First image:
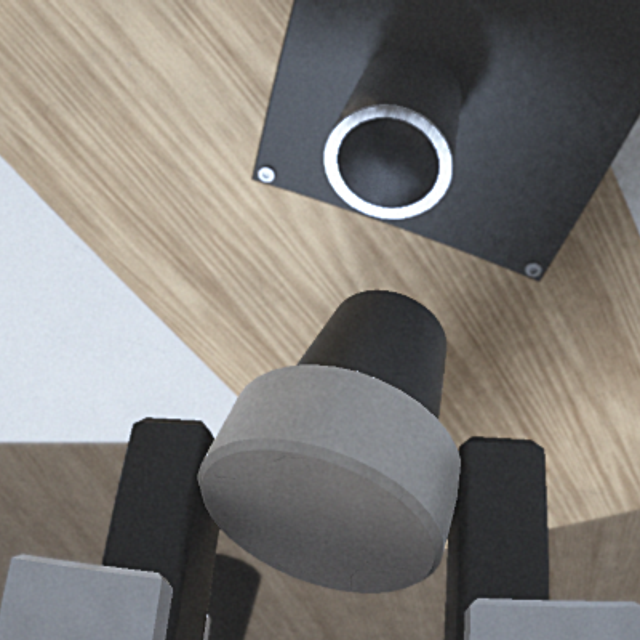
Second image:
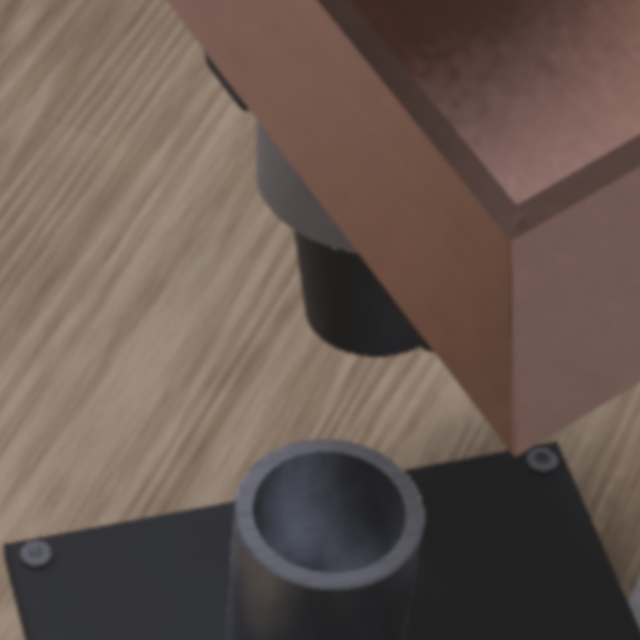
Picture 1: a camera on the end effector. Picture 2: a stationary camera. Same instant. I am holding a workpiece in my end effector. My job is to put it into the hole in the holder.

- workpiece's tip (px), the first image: (388, 338)
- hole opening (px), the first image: (387, 164)
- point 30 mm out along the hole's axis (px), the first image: (368, 225)
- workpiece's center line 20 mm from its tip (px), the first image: (357, 419)
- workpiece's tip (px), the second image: (374, 309)
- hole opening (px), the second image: (329, 510)
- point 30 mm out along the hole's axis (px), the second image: (341, 400)
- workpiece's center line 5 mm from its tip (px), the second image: (375, 284)
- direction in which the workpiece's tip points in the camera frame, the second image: [0.03, 0.72, 0.69]
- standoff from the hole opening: 62.5 mm
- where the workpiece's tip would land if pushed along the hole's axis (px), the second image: (344, 553)
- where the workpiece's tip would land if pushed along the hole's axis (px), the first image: (422, 176)

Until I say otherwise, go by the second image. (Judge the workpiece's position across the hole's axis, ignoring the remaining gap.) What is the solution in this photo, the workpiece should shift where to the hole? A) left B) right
A

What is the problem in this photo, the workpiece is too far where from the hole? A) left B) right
B

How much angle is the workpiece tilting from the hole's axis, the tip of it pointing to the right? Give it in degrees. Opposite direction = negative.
3.4

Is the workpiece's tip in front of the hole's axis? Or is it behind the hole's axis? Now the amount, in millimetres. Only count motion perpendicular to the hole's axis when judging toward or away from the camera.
8.6 mm in front
